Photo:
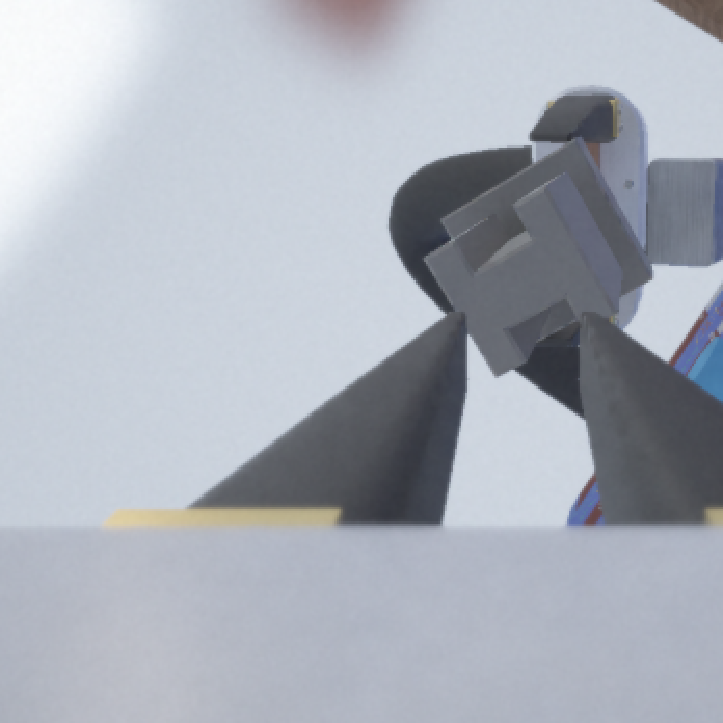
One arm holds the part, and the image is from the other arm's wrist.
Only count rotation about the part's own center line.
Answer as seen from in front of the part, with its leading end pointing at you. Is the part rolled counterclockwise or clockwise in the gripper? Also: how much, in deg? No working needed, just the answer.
30 deg counterclockwise

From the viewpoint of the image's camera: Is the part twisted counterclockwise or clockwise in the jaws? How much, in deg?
30 deg counterclockwise
